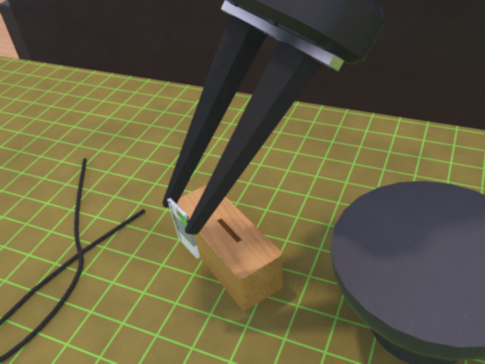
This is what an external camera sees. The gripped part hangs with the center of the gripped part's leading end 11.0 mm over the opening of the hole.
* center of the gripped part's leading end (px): (189, 248)
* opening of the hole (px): (229, 230)
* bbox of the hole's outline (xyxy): [216, 218, 242, 242]
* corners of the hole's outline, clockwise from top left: (216, 220), (221, 218), (242, 240), (237, 242)
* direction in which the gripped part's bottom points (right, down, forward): [0.15, 0.82, 0.56]
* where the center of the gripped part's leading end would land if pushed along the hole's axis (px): (191, 259)
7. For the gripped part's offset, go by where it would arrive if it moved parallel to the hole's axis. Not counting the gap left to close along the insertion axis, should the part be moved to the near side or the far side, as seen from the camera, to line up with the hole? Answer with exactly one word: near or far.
far
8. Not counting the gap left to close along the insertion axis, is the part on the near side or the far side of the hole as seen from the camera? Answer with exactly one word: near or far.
near
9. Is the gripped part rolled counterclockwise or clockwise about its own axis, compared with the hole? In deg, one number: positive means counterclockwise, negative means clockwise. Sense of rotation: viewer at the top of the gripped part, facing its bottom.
0.0
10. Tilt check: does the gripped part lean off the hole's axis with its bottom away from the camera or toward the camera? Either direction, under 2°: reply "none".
toward
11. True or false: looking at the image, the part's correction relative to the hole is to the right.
True
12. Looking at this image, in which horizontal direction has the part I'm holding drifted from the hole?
To the left.
